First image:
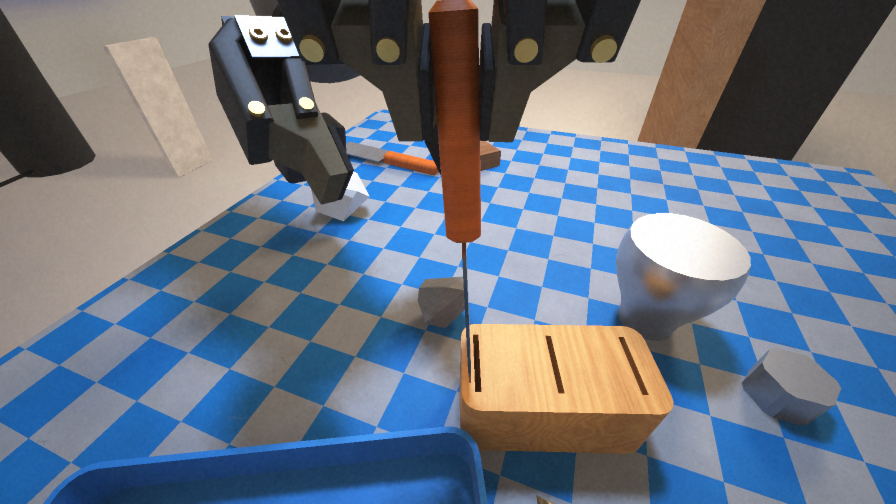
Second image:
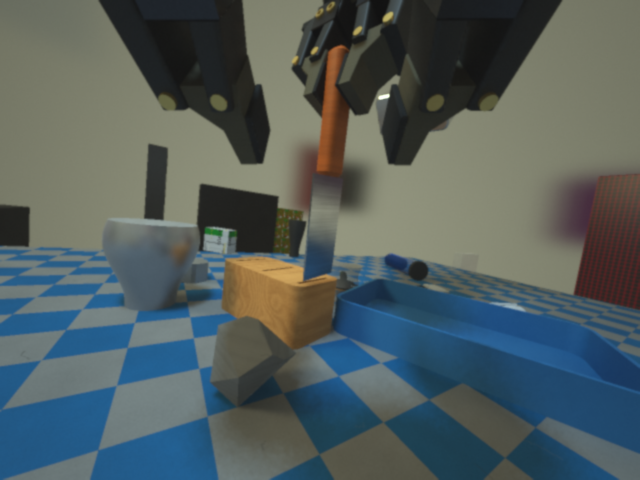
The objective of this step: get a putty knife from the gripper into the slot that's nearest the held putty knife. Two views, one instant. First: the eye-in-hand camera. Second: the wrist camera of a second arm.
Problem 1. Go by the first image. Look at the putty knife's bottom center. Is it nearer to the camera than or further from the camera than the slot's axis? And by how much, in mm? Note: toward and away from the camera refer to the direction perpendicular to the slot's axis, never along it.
further, 0.1 mm
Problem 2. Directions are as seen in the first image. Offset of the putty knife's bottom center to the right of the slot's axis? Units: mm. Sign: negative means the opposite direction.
-3.4
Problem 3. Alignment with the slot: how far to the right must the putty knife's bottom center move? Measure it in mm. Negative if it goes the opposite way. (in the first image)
3.4
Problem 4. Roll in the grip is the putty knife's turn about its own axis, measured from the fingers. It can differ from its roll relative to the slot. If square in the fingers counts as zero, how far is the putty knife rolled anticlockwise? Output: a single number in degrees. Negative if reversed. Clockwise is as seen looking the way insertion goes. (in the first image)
0
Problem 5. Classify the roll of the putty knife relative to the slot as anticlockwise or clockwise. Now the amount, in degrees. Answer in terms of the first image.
0°
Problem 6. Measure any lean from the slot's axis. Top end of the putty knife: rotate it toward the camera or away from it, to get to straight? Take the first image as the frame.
Toward
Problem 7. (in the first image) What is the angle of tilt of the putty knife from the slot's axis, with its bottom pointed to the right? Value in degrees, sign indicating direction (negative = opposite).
4
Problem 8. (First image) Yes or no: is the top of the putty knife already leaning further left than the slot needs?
yes
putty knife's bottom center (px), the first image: (469, 355)
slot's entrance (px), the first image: (476, 361)
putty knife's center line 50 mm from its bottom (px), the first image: (464, 261)
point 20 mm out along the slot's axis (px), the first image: (479, 332)
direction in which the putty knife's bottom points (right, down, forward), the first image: [0.06, 0.82, 0.57]
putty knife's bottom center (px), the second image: (317, 276)
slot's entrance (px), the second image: (313, 280)
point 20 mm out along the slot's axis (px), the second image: (317, 249)
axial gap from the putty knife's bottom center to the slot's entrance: 3.4 mm
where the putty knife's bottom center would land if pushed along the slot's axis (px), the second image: (317, 281)
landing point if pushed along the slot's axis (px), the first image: (469, 360)
